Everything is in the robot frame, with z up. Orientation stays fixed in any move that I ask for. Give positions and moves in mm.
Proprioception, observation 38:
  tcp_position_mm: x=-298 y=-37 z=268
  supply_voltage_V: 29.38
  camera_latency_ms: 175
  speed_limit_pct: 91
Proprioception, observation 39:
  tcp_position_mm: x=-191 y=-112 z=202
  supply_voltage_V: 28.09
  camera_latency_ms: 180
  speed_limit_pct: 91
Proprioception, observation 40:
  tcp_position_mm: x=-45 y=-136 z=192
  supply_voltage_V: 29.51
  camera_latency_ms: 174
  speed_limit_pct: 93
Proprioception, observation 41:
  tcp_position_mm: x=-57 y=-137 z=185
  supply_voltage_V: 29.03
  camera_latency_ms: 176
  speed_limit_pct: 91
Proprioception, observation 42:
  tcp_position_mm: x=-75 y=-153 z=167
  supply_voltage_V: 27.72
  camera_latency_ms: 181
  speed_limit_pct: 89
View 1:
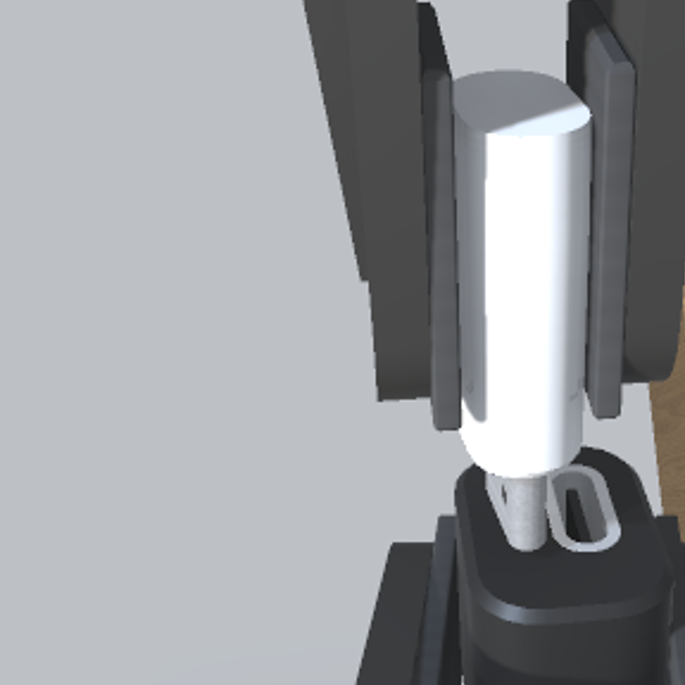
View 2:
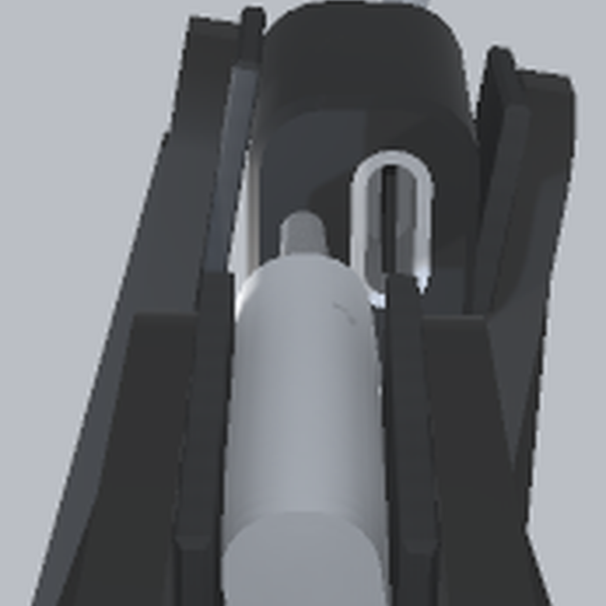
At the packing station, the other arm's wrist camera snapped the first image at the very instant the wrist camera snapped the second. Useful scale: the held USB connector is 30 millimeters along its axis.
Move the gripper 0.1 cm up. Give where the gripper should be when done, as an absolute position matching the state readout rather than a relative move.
x=-75 y=-153 z=168
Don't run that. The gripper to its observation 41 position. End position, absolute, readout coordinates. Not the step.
x=-57 y=-137 z=185
